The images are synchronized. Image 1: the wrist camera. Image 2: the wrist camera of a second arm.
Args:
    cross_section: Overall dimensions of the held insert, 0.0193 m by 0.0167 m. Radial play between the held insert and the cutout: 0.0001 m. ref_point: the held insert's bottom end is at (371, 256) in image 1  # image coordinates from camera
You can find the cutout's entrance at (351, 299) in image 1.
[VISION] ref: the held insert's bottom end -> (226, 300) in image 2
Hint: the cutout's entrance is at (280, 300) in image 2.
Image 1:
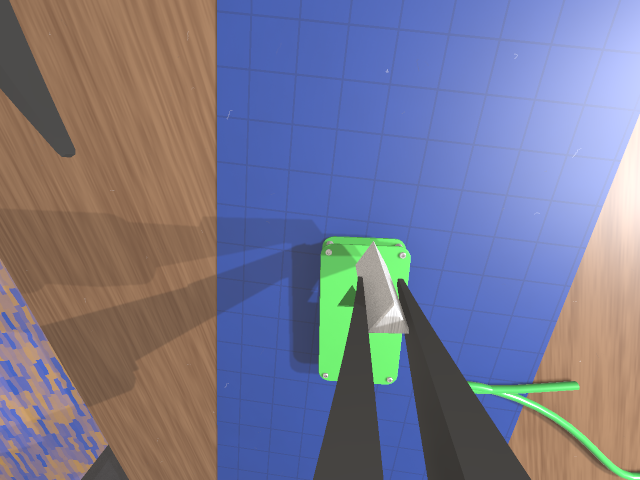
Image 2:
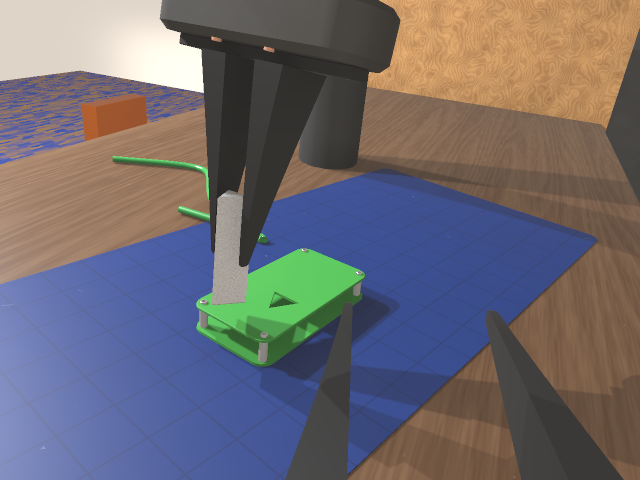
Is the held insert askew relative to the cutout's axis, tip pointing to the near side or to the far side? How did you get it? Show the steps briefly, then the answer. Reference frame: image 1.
If it were straight, the held insert would be seen about 21° from end-on
It's seen about 29° from end-on
Its tail end leans 29 - 21 = 8° to the far side, so its tip points to the near side
So: near side

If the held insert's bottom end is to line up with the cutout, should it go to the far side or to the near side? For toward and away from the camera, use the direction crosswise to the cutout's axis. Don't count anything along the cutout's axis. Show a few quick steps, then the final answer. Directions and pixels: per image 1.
Image 1: tip at (371, 256), cutout at (351, 299)
Image 2: tip at (226, 300), cutout at (280, 300)
Let g be the gap along the axis, d the offset away from image 1's camera, and s the offset to the right in image 1
s ≈ 16.0 mm
In image 1 it looks -25.5 mm out along the axis: 0.48 g + 0.87 d - 0.07 s = -25.5
In image 2 it looks -1.8 mm out along the axis: 0.85 g + 0.47 d + 0.26 s = -1.8
Solving: g = 12.2 mm, d = -34.8 mm
So: far side

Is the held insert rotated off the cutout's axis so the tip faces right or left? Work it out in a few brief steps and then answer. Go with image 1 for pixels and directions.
Tip at (371, 256)
50 mm back along its center line: (386, 307)
If it were straight, that would be at (380, 296)
The difference has a component of 4.7 px right
At about 2.21 px/mm, that's 4.7 / 2.21 = 2.1 mm
Its tail end leans asin(2.1 / 50) = 2° that way, so its tip points left
So: left
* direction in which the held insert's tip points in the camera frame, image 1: [0.01, -0.42, 0.91]
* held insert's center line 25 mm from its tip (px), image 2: (229, 258)
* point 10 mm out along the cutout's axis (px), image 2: (281, 286)
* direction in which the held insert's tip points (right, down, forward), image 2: [-0.11, 0.95, 0.31]
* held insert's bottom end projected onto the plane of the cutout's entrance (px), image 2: (225, 318)
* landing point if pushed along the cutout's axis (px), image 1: (370, 250)
